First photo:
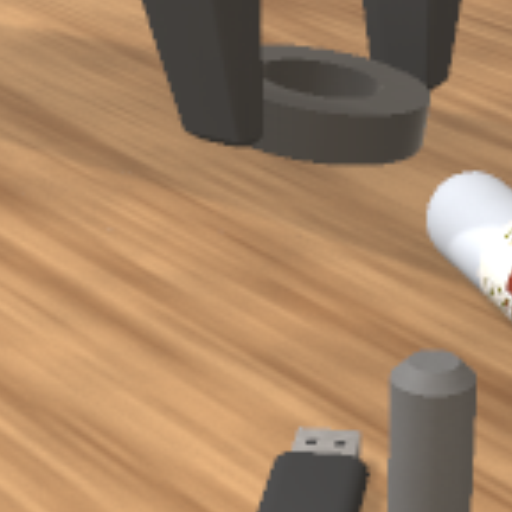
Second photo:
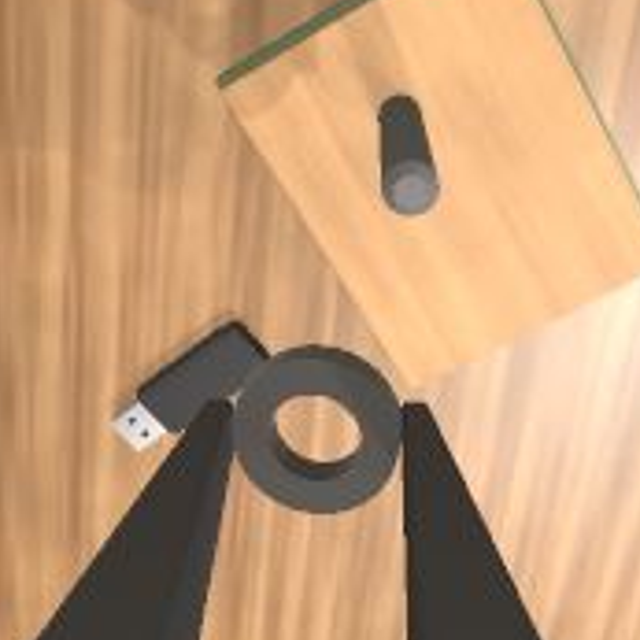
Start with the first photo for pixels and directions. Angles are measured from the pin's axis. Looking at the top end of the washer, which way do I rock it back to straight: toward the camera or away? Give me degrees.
Toward the camera, 1.9°
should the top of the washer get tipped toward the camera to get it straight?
yes
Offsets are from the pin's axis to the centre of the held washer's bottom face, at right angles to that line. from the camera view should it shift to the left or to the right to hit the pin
to the right
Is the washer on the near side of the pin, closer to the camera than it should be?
No
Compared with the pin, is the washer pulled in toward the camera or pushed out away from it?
Pushed out
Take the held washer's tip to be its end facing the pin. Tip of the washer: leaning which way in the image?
Left
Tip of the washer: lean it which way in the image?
Right
